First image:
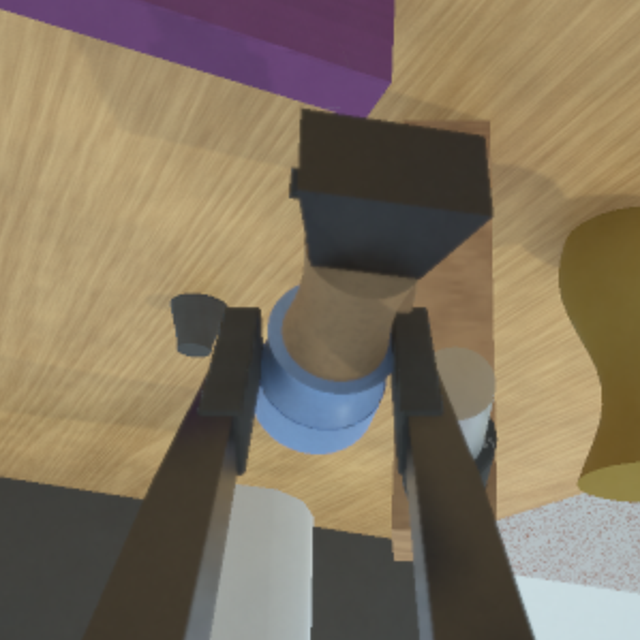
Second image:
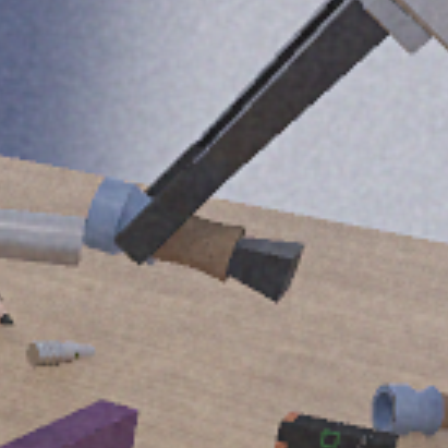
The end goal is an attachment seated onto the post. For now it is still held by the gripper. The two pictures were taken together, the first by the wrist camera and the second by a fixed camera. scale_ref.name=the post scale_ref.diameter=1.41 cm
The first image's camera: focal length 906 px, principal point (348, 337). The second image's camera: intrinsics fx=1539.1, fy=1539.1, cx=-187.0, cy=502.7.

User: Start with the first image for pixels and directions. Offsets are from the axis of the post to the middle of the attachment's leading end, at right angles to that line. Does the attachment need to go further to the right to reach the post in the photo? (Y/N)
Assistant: Y
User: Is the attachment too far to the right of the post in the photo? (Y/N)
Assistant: N
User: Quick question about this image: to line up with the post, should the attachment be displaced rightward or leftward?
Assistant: It should be displaced rightward.
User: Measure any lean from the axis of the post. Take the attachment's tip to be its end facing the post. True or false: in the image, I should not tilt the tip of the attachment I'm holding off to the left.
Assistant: True
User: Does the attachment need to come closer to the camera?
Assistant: No.
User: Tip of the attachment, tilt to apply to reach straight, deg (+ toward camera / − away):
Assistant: -7.4°
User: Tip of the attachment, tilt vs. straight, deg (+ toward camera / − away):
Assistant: 7.4°
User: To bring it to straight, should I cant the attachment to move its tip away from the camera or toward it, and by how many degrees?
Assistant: Tip away from the camera, 7.4°
